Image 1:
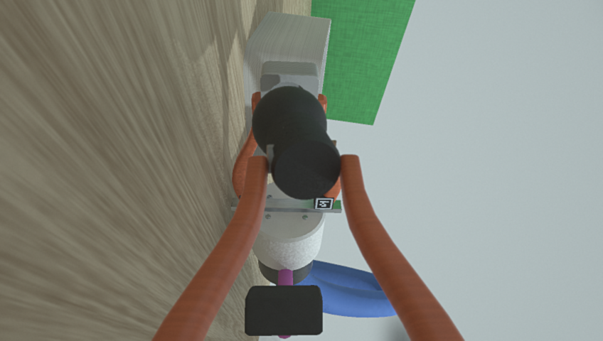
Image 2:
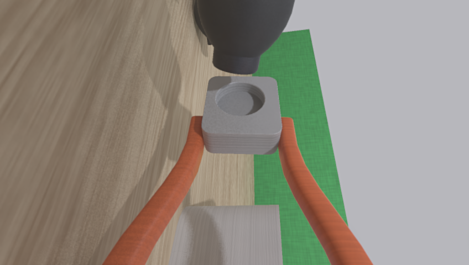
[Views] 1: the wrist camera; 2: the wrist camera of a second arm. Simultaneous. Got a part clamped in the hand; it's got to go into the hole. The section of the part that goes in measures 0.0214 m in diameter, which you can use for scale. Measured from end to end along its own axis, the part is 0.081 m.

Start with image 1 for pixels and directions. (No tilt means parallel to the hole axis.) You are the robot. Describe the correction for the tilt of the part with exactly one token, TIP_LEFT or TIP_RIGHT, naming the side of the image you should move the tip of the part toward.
TIP_RIGHT

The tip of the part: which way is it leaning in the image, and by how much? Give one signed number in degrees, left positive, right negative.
8°

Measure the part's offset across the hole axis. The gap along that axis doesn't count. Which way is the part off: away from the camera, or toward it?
toward

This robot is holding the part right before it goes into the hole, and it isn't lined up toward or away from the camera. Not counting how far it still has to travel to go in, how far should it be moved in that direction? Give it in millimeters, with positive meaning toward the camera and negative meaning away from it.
-3.7 mm

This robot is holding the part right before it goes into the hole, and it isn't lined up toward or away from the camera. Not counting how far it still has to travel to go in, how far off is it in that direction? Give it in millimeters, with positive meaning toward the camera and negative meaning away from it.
+3.7 mm

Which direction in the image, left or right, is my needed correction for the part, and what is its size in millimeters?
Right, 2.8 mm

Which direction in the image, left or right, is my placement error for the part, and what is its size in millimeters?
Left, 2.8 mm

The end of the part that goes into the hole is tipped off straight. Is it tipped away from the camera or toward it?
away

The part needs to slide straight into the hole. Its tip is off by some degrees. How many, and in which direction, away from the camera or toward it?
20 degrees, away from the camera.

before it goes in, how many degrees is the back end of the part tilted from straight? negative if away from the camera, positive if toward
+20°
